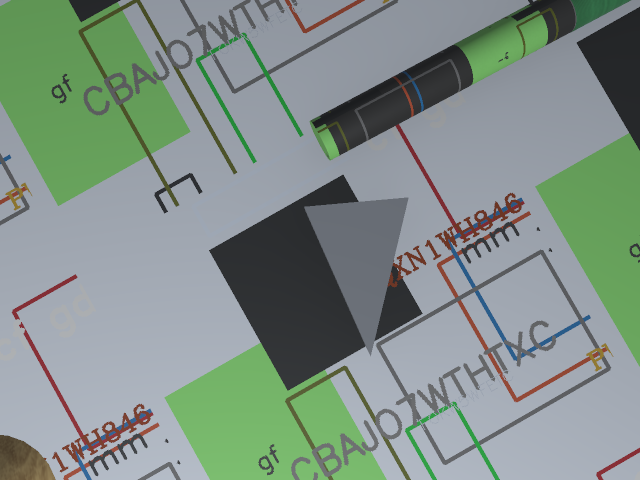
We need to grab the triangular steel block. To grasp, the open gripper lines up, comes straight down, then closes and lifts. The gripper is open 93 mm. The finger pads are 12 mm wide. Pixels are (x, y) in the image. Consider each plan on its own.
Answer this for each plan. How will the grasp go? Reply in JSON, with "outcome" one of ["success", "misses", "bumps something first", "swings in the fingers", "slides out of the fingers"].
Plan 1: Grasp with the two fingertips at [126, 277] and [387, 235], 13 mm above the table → {"outcome": "bumps something first"}
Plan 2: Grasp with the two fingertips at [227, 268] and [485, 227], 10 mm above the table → {"outcome": "success"}
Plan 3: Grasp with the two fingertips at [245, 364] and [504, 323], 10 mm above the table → {"outcome": "success"}
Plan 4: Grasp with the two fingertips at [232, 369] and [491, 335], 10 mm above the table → {"outcome": "success"}
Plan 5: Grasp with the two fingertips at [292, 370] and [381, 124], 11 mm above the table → {"outcome": "bumps something first"}
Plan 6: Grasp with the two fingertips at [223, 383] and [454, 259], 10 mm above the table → {"outcome": "success"}
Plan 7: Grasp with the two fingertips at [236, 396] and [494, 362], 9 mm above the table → {"outcome": "misses"}
